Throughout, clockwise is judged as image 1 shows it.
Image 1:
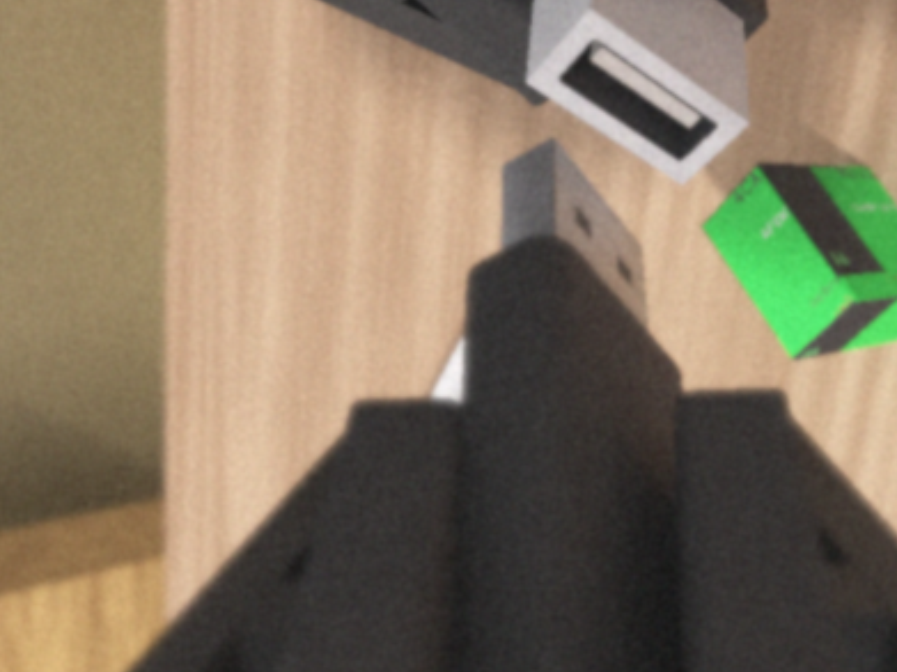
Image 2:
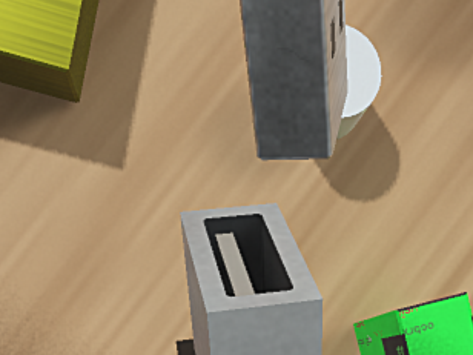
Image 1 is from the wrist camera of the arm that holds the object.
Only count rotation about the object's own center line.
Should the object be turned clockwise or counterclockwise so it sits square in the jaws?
Clockwise
